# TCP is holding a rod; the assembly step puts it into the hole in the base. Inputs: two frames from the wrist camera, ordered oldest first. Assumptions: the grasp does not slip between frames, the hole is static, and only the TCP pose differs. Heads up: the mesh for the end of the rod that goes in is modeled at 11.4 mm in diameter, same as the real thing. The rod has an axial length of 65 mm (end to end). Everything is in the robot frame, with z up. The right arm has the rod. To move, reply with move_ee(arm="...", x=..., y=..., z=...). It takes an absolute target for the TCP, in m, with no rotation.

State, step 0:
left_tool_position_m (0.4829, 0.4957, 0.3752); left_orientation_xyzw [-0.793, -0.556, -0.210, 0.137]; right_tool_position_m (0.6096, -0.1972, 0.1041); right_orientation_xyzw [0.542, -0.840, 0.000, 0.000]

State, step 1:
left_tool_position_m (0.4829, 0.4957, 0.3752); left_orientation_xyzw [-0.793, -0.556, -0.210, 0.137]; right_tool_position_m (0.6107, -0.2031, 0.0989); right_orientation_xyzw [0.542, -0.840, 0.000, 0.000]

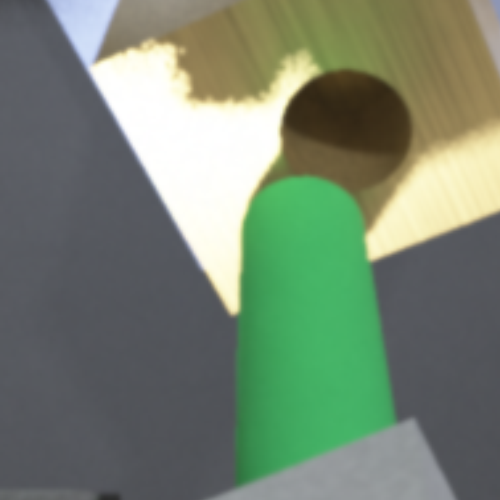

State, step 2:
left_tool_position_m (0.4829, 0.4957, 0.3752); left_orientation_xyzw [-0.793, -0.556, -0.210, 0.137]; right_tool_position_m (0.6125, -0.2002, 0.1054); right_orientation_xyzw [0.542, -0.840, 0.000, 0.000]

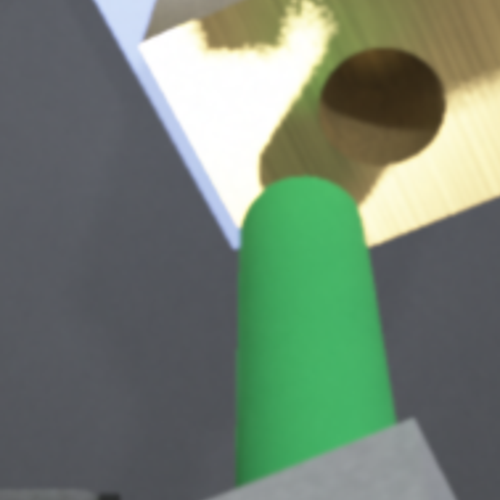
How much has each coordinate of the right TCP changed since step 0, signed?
(0.0029, -0.0030, 0.0013)

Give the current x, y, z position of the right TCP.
(0.6125, -0.2002, 0.1054)
